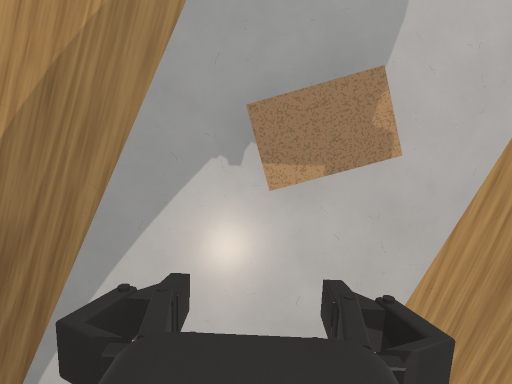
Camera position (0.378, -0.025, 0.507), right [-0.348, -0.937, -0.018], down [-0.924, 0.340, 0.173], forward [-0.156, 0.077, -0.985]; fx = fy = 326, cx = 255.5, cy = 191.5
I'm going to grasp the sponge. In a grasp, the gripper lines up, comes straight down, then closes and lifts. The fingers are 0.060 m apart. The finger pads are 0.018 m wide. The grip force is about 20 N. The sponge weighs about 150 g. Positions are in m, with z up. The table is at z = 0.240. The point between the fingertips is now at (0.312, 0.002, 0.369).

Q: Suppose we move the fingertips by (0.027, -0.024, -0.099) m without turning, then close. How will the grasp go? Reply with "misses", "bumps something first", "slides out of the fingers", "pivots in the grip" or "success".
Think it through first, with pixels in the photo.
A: Open fingertips: (235, 185) and (317, 188)
Their height above the table: 0.030 m
Way in: clear.
Between the pads: nothing. They close 0.002 m short of it.
Answer: misses

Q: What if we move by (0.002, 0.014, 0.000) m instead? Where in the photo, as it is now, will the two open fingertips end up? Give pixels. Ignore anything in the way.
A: (159, 297) and (290, 302)

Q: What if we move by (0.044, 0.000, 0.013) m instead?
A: (140, 210) and (292, 216)

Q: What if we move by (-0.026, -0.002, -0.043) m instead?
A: (225, 294) and (326, 298)

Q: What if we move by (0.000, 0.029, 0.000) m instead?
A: (132, 311) and (261, 317)

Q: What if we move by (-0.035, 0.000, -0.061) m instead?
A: (230, 294) and (321, 298)

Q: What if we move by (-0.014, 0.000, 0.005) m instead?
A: (199, 323) and (333, 330)

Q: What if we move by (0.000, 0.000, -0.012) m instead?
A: (194, 280) and (317, 285)

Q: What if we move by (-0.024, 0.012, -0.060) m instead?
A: (206, 285) and (298, 289)
